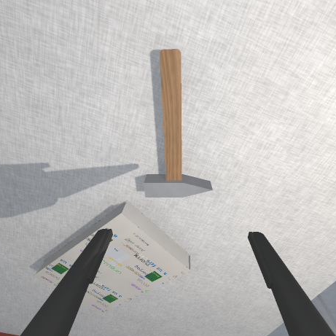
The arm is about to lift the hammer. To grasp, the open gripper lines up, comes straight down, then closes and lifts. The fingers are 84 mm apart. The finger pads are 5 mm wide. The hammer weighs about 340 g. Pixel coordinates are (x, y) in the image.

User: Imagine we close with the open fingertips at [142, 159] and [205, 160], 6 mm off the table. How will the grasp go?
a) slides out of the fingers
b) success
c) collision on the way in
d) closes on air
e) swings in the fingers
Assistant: b
